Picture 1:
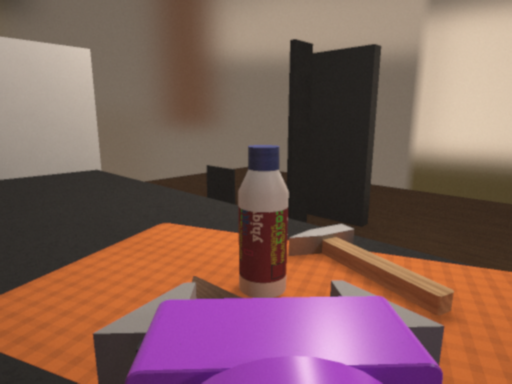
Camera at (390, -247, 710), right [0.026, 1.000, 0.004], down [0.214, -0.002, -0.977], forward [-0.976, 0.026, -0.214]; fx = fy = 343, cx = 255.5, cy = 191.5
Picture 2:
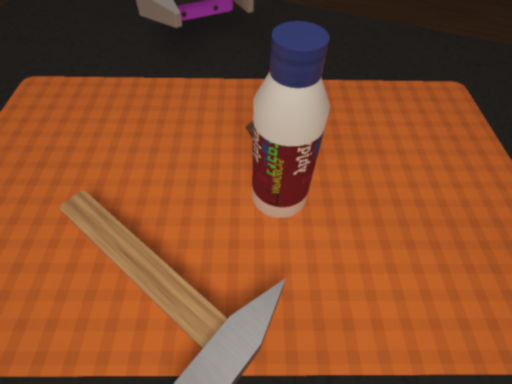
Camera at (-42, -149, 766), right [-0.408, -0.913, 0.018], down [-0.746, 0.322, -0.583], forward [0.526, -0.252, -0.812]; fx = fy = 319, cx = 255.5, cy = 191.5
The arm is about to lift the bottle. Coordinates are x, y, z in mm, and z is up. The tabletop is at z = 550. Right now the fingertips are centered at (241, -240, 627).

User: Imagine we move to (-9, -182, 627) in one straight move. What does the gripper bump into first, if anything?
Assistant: The bottle

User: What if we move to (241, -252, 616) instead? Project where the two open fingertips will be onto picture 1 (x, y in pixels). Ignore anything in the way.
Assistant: (169, 317) and (302, 314)

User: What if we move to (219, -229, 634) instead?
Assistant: (220, 261) and (339, 260)

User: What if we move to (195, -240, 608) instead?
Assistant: (208, 285) and (310, 284)

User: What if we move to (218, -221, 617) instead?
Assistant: (236, 290) and (351, 288)
